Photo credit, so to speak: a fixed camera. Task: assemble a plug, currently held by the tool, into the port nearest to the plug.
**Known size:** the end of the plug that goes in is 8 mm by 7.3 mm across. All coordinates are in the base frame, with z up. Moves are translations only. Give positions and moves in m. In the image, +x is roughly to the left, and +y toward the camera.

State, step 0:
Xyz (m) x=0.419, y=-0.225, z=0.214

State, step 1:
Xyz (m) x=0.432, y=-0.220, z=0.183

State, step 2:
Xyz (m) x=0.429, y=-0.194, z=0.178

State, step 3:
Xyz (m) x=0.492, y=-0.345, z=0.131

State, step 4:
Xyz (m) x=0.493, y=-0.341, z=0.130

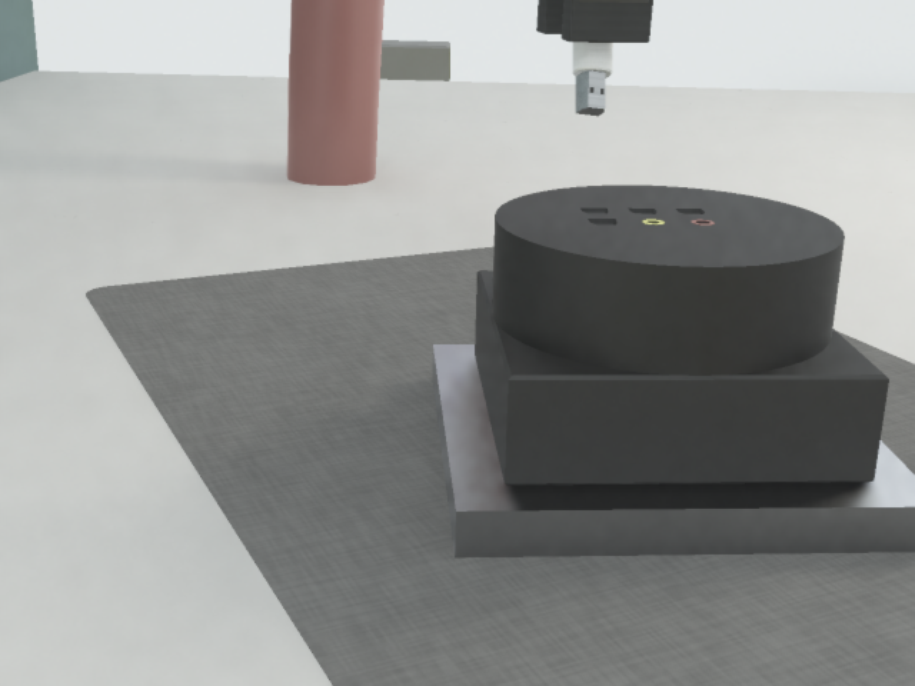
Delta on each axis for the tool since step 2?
x=0.064, y=-0.147, z=-0.048
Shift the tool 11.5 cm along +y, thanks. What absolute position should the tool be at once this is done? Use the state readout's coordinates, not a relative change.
x=0.493, y=-0.226, z=0.130
